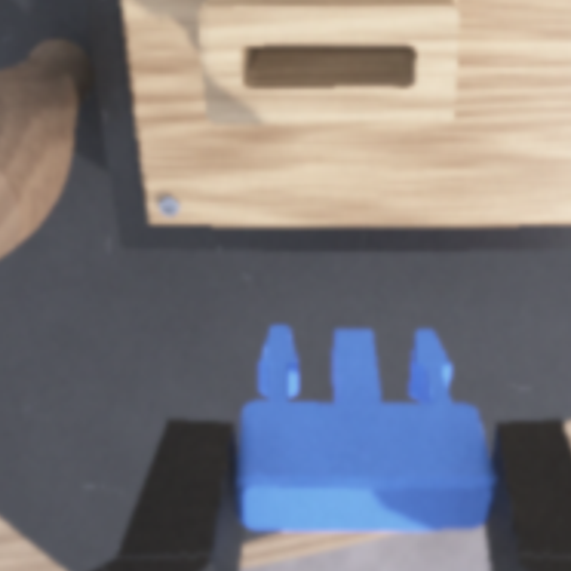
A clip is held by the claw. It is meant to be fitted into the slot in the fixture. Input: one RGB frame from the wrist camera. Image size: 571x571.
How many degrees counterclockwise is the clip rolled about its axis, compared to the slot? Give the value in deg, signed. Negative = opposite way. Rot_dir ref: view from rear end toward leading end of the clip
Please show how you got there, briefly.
Across its leading end, its midline runs from [270, 343] to [431, 347]
Matched to the slot, that would run from [270, 348] to [432, 342]
So it's rolled about 5° clockwise
Answer: -5
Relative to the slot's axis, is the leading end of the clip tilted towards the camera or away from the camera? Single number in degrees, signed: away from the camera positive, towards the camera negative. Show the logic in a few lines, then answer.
If it were straight, the clip would be seen about 41° from end-on
It's seen about 37° from end-on
Its rear end leans 41 - 37 = 4° towards the camera, so its leading end points away from the camera
Answer: 4
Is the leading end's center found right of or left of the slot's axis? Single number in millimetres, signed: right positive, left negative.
5.8
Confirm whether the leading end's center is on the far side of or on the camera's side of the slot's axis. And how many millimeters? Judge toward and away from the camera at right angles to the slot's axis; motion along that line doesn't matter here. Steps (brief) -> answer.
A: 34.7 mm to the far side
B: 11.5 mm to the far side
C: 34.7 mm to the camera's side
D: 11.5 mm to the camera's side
Leading end at [351, 346], slot at [328, 66]
Gap along the axis ≈ 26.8 mm
Pushed straight in, it lands at [353, 248]
Its miss has a component of 180.1 px away from the camera
Scale that way ≈ 5.19 px/mm
Offset = 180.1 / 5.19 = 34.7 mm
Answer: A
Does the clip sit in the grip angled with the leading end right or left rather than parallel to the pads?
Left
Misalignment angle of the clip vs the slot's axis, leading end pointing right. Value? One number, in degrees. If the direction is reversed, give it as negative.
-4
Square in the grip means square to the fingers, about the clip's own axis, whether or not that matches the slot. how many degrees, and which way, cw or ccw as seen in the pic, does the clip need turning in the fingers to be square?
5° ccw
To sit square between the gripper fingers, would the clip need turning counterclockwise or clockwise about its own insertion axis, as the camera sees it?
Counterclockwise
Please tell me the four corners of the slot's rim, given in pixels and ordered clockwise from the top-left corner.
[240, 45], [417, 45], [416, 88], [242, 88]
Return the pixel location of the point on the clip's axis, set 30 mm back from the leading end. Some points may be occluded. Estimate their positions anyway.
[365, 485]
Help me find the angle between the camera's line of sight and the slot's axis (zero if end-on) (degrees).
22°
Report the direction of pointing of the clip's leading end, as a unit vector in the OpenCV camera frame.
[-0.07, -0.35, 0.93]
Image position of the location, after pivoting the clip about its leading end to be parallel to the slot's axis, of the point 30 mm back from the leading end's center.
[348, 497]
